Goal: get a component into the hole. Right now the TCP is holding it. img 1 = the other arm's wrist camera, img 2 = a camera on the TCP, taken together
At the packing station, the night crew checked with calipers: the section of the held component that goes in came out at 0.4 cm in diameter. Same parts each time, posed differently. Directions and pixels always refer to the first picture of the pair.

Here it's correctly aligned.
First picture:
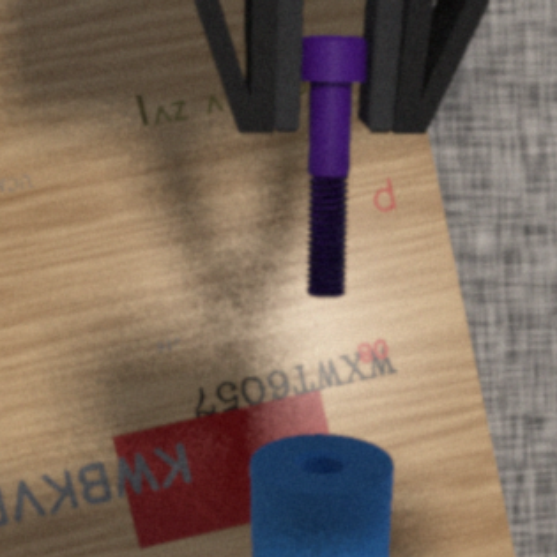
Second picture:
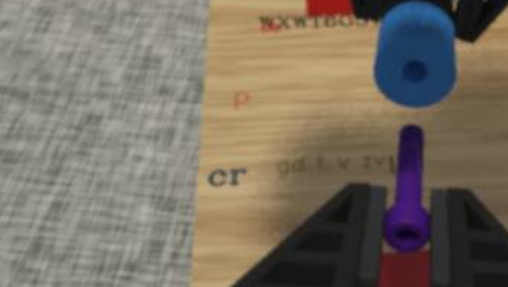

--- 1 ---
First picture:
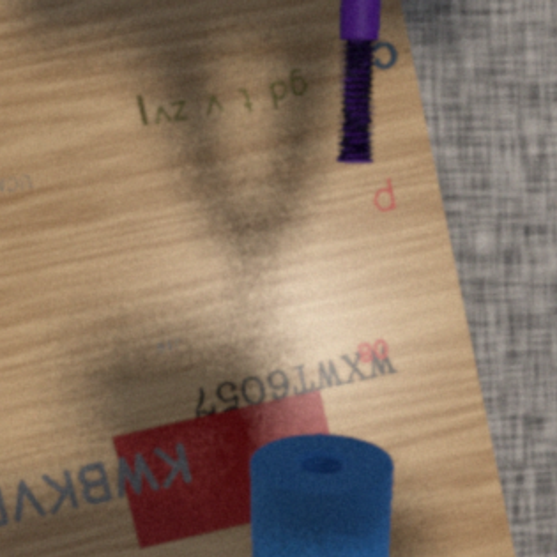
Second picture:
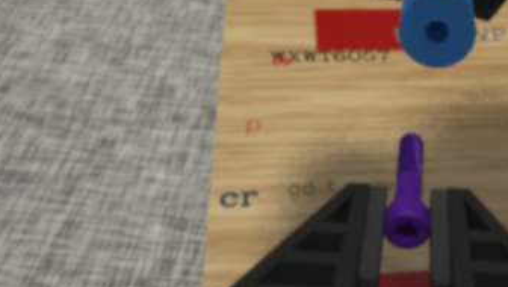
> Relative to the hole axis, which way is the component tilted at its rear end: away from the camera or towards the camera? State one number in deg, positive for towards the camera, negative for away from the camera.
0
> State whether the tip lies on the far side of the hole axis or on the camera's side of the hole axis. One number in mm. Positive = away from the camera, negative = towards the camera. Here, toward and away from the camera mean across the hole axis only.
8
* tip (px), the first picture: (355, 162)

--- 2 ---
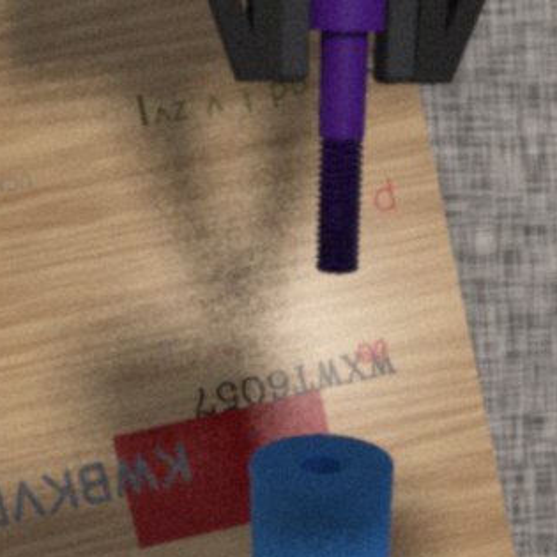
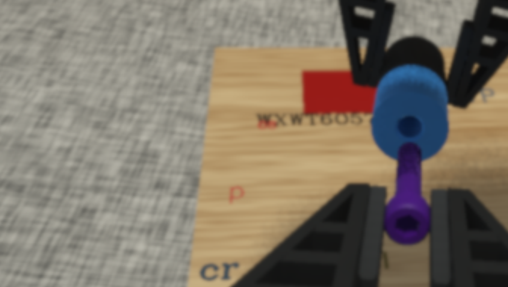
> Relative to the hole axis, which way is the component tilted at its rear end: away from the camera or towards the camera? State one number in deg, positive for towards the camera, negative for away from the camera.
3
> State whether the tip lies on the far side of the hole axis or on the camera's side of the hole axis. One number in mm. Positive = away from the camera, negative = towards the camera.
-6
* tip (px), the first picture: (337, 269)

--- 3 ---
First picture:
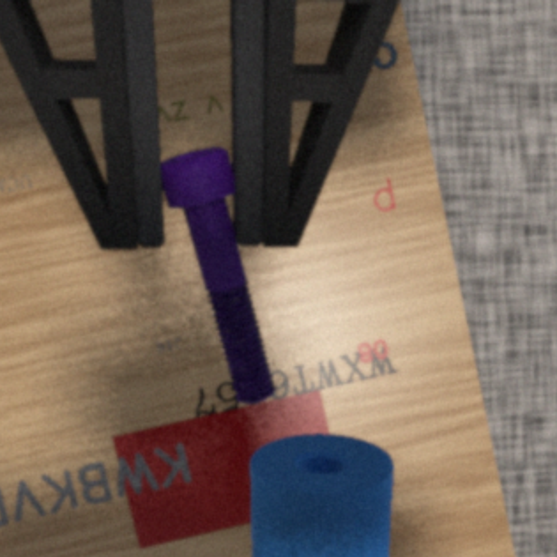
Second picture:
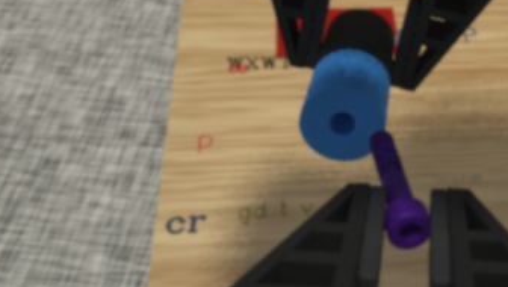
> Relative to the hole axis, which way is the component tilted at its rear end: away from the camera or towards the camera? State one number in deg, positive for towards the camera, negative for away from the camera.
4
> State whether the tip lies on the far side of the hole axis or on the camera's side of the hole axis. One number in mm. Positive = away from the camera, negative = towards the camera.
-5
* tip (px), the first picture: (256, 395)
